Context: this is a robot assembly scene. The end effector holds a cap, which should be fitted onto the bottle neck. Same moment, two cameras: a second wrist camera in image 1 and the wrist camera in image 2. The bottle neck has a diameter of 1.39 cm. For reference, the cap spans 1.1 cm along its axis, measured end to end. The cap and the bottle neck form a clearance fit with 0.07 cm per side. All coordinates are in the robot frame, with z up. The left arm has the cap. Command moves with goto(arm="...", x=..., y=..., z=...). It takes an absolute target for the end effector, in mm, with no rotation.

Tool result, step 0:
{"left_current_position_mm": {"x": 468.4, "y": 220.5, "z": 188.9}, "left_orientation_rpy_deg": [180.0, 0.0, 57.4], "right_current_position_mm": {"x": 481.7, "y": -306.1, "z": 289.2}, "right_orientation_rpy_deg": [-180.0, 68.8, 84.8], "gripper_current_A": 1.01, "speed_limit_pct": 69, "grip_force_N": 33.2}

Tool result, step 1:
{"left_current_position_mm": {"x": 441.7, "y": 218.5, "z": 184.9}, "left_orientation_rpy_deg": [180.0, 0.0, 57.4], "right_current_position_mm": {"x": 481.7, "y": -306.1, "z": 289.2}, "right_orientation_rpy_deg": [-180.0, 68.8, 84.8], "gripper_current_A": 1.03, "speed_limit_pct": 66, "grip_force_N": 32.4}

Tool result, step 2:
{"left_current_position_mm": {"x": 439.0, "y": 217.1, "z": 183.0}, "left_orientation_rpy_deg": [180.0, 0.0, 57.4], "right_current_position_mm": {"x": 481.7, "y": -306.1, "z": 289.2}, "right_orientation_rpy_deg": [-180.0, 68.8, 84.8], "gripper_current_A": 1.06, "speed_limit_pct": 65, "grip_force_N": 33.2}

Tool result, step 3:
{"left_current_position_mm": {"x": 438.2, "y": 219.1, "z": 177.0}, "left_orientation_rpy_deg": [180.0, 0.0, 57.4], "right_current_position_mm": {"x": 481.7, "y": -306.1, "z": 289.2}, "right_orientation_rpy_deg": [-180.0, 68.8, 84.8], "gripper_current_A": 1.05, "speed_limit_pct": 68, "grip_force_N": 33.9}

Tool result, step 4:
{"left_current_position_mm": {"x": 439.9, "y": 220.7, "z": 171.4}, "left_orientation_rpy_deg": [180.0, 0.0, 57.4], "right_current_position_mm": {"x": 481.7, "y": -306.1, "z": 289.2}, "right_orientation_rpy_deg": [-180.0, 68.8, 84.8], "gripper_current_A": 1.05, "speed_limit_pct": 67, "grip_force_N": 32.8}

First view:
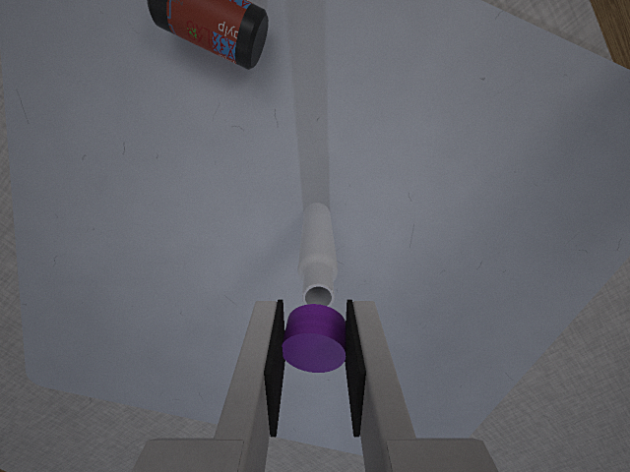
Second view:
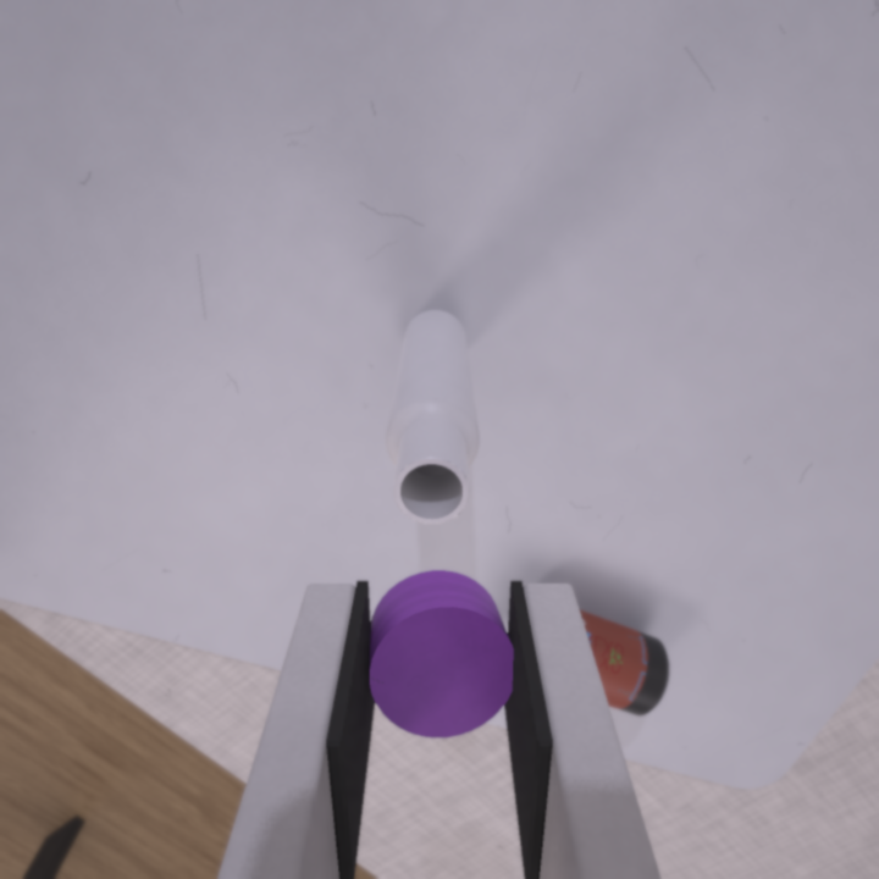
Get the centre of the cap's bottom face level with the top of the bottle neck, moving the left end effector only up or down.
goto(arm="left", x=439.9, y=220.7, z=144.9)
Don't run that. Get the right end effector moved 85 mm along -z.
goto(arm="right", x=481.7, y=-306.1, z=204.2)
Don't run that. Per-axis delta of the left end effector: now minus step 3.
{"x": 1.7, "y": 1.6, "z": -5.6}
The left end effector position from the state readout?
{"x": 439.9, "y": 220.7, "z": 171.4}
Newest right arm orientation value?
[-180.0, 68.8, 84.8]
